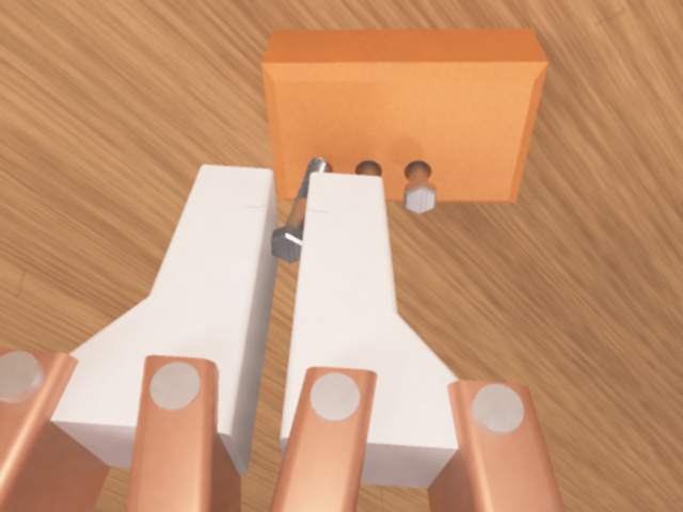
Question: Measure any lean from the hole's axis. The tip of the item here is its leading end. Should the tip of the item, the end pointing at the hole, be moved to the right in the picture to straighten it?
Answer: No
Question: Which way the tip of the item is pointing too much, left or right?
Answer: It points too much to the right.
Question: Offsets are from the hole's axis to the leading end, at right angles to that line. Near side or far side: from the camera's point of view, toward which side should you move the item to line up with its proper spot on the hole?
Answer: Far side
